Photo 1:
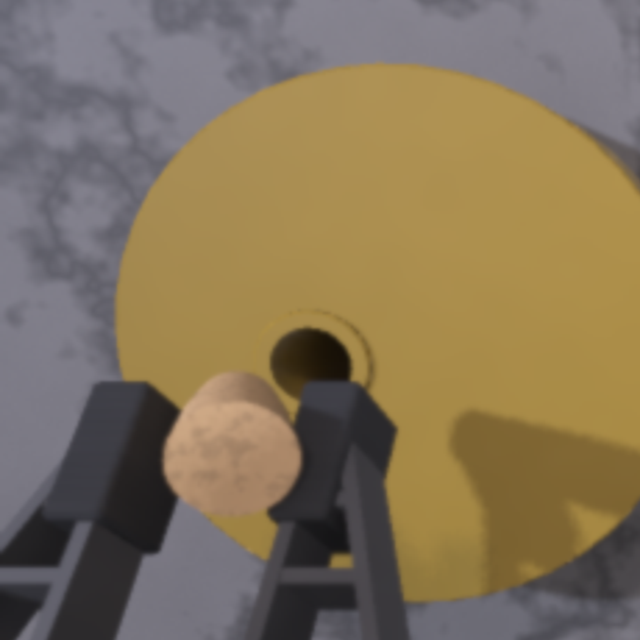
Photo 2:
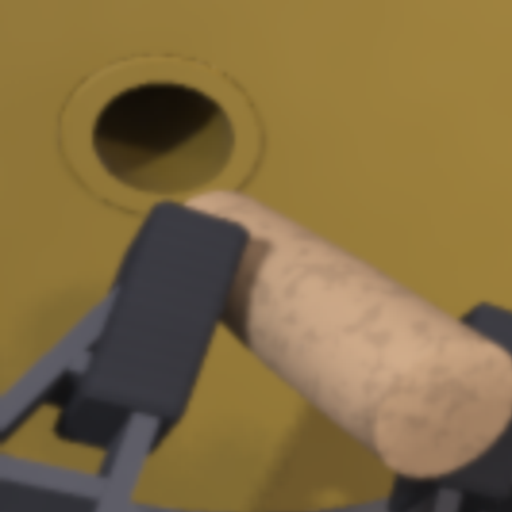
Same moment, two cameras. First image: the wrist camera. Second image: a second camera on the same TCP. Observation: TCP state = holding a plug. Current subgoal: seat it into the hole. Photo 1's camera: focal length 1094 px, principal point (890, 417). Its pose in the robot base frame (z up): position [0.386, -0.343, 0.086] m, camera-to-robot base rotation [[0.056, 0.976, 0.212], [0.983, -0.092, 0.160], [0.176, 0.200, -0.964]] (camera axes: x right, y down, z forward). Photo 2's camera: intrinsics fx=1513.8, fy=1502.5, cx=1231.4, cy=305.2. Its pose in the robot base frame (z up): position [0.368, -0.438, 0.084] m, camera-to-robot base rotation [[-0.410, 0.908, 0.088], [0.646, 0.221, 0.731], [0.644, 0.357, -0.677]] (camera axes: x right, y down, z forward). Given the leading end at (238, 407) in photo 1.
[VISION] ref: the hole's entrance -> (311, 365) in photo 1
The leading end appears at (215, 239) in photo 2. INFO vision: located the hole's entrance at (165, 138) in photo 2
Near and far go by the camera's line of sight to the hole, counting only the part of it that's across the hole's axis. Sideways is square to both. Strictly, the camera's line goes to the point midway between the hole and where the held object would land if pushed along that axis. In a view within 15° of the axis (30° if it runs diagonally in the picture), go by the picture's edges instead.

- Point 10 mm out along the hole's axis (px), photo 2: (183, 169)
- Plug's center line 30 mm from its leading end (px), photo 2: (430, 395)
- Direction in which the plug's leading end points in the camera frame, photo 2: [-0.82, -0.42, 0.39]
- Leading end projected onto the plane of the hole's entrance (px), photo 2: (161, 147)
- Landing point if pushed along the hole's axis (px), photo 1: (312, 371)
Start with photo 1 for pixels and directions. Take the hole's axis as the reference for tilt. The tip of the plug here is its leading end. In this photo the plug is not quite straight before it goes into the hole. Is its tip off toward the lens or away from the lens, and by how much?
Away from the lens, 18°
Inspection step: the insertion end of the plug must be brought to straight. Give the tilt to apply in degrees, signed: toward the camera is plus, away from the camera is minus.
18°
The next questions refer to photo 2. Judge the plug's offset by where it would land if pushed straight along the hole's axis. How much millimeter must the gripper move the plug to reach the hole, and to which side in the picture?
0.7 mm to the right
